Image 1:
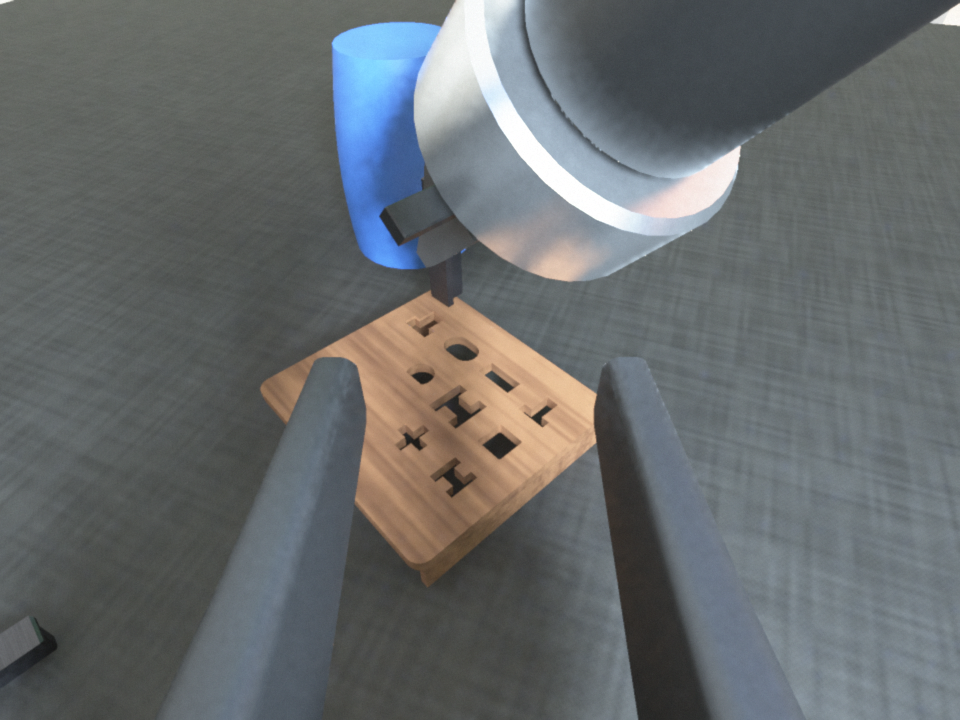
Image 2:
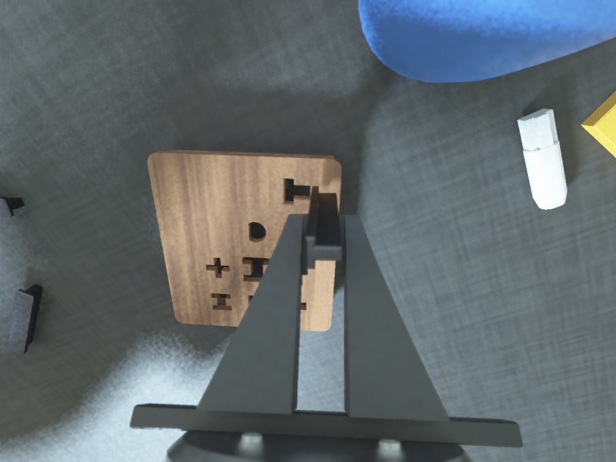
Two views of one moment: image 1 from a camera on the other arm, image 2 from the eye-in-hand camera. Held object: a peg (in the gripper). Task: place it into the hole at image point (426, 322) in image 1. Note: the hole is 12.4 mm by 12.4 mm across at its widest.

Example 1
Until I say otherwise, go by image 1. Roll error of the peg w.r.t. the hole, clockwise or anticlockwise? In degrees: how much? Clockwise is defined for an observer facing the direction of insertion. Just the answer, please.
anticlockwise, 2°

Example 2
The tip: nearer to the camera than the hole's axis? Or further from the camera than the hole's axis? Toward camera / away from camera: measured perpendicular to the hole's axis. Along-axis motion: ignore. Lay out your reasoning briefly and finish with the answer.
Image 1: tip at [449, 297], hole at [426, 322]
Image 2: tip at [324, 197], hole at [297, 191]
Let g be the gap along the axis, d the offset away from image 1's camera, and s the offset to the right in image 1
s ≈ 10.4 mm
In image 1 it looks 9.6 mm out along the axis: 0.76 g + 0.65 d - 0.02 s = 9.6
In image 2 it looks -1.0 mm out along the axis: 0.3 g - 0.88 d + 0.36 s = -1.0
Solving: g = 6.4 mm, d = 7.6 mm
=> further
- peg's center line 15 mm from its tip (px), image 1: [447, 268]
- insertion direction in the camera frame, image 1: [0.01, 0.71, 0.70]
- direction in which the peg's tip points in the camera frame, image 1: [0.01, 0.71, 0.70]
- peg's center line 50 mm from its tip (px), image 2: [323, 246]
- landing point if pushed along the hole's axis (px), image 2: [324, 193]
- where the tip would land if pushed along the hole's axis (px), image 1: [450, 309]

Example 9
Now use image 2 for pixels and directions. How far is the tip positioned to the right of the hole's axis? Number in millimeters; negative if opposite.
12.8

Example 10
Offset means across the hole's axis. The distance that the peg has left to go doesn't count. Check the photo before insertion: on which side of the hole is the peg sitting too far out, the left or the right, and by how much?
The right, 12.8 mm
